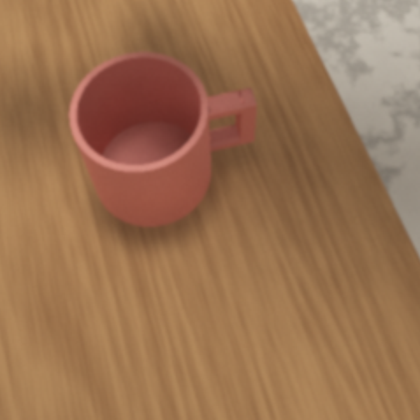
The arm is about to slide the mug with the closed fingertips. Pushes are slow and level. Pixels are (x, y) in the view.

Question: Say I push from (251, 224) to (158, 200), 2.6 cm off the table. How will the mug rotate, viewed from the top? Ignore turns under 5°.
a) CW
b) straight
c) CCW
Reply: a
